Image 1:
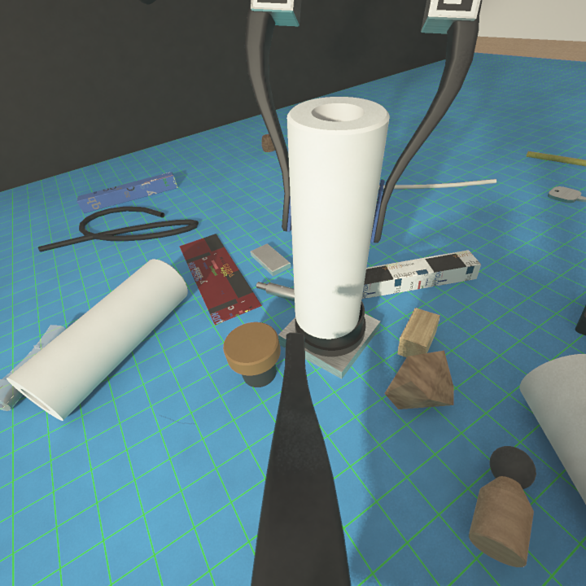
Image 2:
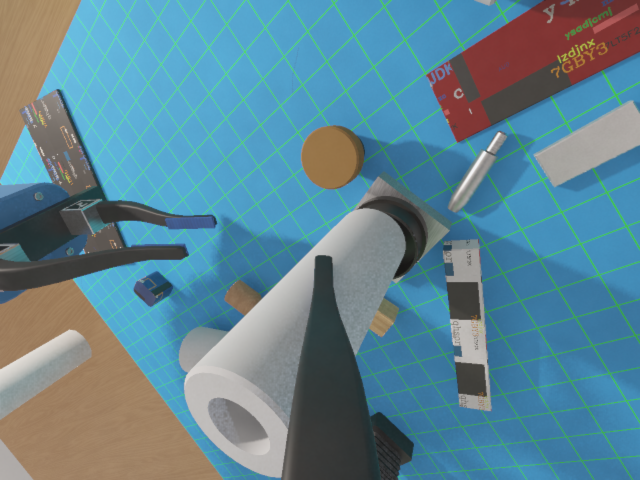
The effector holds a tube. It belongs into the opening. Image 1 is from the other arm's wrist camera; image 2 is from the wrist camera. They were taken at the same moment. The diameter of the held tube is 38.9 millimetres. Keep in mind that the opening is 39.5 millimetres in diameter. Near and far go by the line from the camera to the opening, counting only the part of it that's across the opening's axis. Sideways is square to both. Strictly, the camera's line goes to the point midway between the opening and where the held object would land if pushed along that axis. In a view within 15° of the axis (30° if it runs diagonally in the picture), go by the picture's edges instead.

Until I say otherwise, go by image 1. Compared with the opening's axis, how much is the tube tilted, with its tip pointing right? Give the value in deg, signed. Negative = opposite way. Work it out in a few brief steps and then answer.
Tip at (326, 313)
50 mm back along its center line: (330, 249)
If it were straight, that would be at (329, 249)
The difference has a component of 0.9 px right
At about 1.95 px/mm, that's 0.9 / 1.95 = 0.5 mm
Its back end leans asin(0.5 / 50) = 1° that way, so its tip points left
=> -1
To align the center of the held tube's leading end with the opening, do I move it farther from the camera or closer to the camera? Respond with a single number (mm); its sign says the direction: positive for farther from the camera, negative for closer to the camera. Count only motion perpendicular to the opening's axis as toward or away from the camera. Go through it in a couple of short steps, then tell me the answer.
Image 1: tip at (326, 313), opening at (330, 308)
Image 2: tip at (369, 241), opening at (378, 247)
Let g be the gap along the axis, d the offset away from image 1's camera, and s the offset to the right in image 1
s ≈ -2.3 mm
In image 1 it looks -3.5 mm out along the axis: 0.68 g + 0.74 d + 0.01 s = -3.5
In image 2 it looks 0.2 mm out along the axis: 0.51 g - 0.36 d + 0.78 s = 0.2
Solving: g = 0.4 mm, d = -5.0 mm
=> 5.0
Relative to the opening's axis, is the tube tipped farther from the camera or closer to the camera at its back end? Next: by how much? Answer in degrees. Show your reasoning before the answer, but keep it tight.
Tip at (326, 313)
50 mm back along its center line: (330, 249)
If it were straight, that would be at (329, 249)
The difference has a component of 0.1 px farther from the camera
At about 1.21 px/mm, that's 0.1 / 1.21 = 0.1 mm
Its back end leans asin(0.1 / 50) = 0° that way
=> 0°
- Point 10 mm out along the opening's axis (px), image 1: (331, 297)
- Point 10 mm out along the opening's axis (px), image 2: (373, 255)
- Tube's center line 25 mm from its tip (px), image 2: (354, 263)
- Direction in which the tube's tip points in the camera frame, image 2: [0.43, -0.41, 0.81]
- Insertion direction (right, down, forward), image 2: [0.43, -0.40, 0.81]
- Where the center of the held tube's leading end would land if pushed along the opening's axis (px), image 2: (369, 241)
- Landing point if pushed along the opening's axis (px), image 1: (326, 314)
